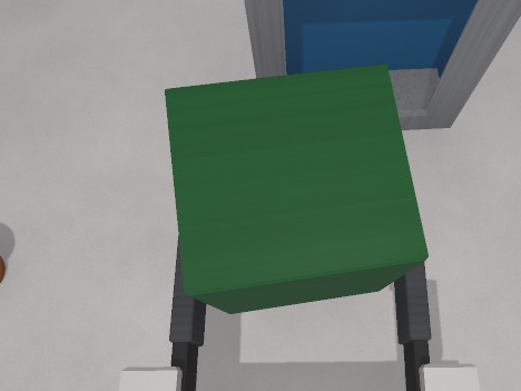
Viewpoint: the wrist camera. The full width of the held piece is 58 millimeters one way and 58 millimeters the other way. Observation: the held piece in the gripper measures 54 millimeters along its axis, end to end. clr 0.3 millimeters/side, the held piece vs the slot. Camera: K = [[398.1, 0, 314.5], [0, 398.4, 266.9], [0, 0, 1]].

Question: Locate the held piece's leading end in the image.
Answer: [282, 132]
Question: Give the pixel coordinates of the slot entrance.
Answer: [369, 65]
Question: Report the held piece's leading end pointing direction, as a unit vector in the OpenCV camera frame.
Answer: [-0.16, -0.97, 0.18]
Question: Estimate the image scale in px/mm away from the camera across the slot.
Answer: 2.0
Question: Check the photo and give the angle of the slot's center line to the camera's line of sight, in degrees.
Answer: 51
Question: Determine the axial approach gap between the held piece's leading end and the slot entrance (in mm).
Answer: 26
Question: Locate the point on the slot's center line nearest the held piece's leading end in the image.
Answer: [377, 130]
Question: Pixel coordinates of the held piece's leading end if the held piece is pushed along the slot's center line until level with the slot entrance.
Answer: [277, 66]
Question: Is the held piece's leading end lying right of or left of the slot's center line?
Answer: left
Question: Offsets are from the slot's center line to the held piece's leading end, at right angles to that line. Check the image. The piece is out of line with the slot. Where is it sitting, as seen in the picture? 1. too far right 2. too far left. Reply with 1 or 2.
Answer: 2
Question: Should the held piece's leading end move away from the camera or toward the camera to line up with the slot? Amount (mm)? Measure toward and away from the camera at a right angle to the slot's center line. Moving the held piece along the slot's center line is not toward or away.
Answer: 5 mm away
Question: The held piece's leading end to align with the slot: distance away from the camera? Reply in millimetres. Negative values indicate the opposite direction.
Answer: 5
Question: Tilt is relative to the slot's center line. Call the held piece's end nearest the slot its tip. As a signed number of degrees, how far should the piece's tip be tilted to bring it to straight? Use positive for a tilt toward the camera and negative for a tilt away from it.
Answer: -3°
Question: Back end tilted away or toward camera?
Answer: away
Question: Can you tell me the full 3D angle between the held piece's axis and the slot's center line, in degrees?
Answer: 5
